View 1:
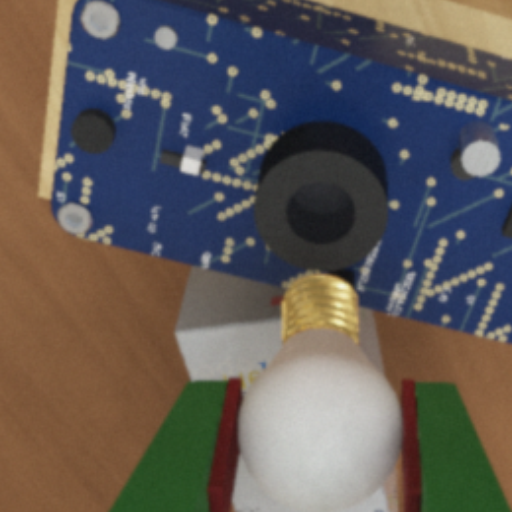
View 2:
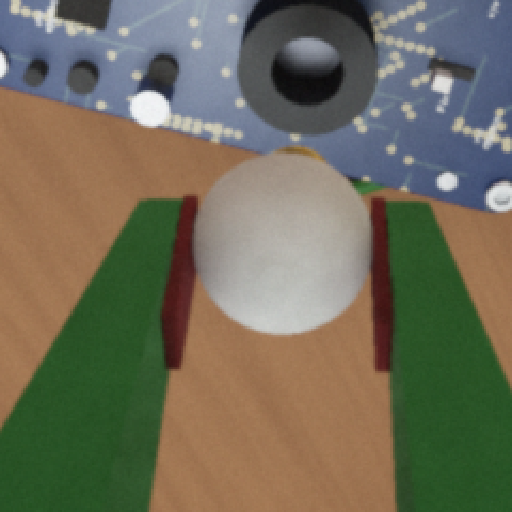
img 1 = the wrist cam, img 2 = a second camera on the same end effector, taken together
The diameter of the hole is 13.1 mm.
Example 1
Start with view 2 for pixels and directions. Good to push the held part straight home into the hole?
Not yet. Tilt the held part's rear end 3° to the right and 11° away from the viewer, pivoting on its leading end. Move the held part 1.0 mm to the right and 3.1 mm toward the viewer. Then guide it straight in.
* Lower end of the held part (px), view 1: [320, 299]
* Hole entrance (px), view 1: [320, 213]
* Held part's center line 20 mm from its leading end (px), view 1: [320, 396]
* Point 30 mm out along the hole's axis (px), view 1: [314, 302]
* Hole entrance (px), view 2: [307, 72]
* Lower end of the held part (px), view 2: [295, 181]
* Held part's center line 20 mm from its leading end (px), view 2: [286, 226]
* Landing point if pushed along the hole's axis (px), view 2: [301, 88]
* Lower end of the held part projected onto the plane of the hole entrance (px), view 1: [326, 198]
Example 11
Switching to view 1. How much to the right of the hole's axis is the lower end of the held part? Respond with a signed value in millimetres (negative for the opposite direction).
0.9
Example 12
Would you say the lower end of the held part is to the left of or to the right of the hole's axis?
Right
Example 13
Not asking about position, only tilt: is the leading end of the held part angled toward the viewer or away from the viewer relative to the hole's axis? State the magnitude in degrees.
Toward, 11°
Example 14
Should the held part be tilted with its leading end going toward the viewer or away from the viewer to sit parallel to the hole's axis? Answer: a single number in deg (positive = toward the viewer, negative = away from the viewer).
-11
